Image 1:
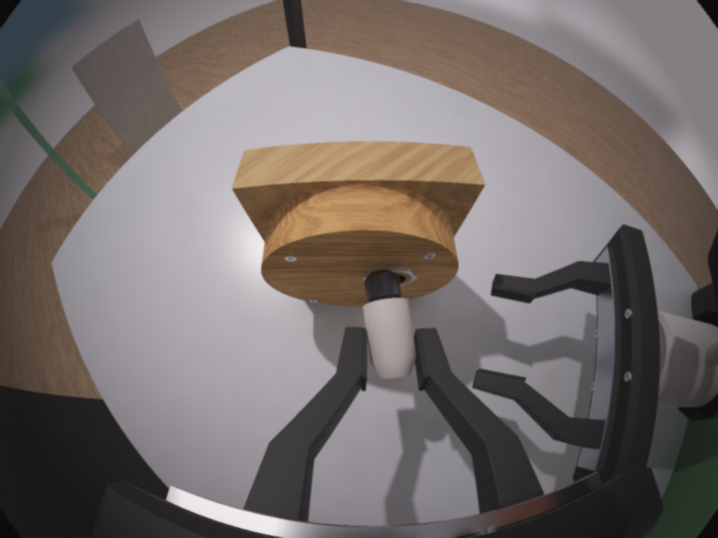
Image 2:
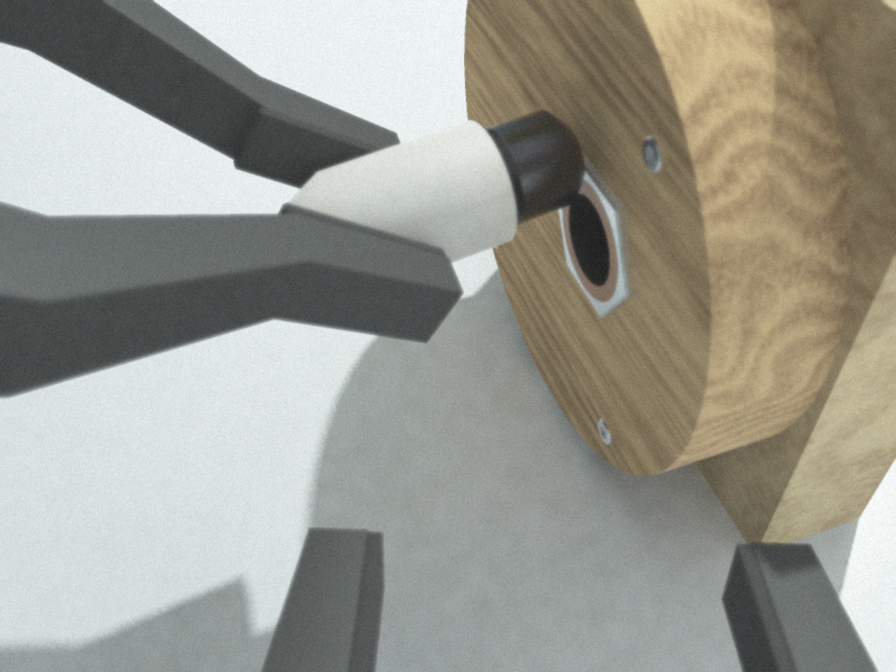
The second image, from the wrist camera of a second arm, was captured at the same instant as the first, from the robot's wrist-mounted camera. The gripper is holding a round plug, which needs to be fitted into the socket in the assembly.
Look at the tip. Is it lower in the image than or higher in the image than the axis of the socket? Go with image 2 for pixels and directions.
higher
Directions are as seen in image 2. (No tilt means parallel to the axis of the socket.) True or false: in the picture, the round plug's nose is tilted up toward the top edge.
True
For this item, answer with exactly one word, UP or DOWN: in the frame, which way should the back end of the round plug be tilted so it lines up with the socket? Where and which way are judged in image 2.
UP
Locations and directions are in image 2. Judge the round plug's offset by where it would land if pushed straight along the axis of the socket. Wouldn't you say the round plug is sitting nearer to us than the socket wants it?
Yes
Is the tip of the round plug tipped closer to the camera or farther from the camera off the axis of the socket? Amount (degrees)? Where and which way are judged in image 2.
farther, 3°
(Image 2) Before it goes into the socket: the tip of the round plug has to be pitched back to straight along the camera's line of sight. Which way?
Toward the lens
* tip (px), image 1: (380, 273)
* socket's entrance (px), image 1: (390, 279)
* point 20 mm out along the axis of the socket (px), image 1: (392, 319)
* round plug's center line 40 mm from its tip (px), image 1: (394, 364)
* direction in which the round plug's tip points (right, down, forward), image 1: [-0.12, -0.93, 0.34]
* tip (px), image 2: (566, 153)
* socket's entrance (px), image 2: (588, 240)
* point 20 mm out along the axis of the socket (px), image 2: (474, 270)
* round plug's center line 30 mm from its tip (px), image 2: (391, 216)
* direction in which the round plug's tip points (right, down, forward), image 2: [0.90, -0.36, 0.23]
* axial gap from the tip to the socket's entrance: 2.2 mm
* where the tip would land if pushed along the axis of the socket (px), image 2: (579, 150)
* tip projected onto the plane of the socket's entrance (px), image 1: (380, 269)
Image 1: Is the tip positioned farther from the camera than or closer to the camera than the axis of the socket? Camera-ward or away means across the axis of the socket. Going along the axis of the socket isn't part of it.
closer
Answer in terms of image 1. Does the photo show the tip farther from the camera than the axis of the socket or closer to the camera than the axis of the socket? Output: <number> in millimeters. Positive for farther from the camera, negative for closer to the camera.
-14.4
